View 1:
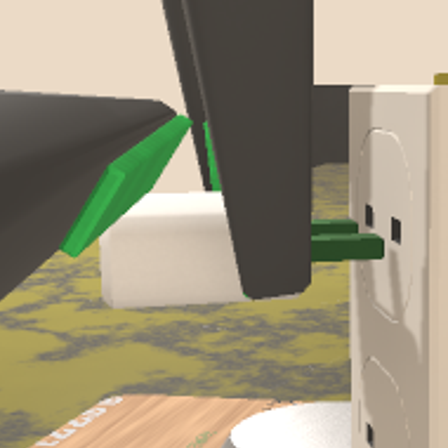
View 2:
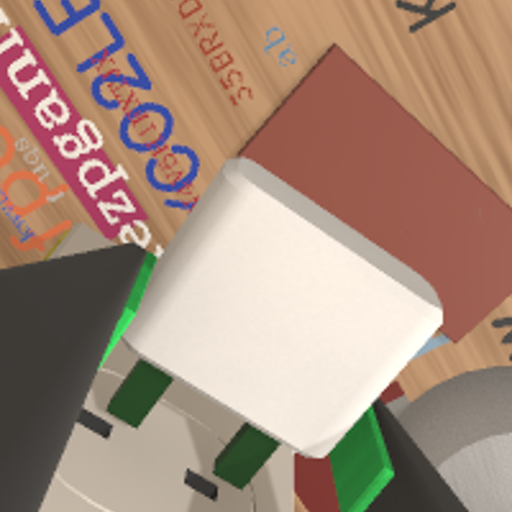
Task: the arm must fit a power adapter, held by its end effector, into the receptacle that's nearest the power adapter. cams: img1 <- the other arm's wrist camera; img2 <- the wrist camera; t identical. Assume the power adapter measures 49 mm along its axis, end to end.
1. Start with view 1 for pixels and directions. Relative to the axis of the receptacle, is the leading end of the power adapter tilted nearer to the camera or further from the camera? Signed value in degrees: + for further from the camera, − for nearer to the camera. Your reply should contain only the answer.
0.0
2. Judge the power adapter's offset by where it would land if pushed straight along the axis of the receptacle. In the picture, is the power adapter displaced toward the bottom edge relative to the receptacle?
Yes
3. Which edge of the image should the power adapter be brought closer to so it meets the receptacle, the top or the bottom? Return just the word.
top
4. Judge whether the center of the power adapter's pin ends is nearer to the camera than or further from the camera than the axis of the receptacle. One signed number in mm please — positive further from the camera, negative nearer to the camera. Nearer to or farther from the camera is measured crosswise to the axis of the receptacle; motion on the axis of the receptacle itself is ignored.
4.3
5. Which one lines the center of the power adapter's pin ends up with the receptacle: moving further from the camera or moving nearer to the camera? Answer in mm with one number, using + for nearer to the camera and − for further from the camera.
4.3
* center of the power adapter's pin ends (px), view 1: (368, 237)
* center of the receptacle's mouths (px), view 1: (382, 223)
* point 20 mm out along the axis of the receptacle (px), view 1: (278, 226)
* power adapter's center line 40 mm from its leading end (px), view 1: (156, 245)
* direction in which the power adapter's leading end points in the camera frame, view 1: [0.95, -0.04, 0.32]
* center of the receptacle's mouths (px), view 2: (148, 454)
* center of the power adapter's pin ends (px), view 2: (175, 446)
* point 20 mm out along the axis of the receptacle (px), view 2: (211, 372)
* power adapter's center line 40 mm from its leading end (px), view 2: (307, 276)
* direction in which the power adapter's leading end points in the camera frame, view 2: [-0.57, 0.75, 0.33]
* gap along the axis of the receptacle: 1.9 mm
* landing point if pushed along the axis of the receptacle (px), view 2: (169, 453)
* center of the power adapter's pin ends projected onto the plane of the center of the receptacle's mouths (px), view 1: (377, 237)
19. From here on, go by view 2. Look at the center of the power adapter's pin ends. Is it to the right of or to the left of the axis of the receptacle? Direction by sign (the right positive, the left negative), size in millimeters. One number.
2.9
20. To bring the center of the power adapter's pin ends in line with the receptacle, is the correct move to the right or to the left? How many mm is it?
left, 2.9 mm
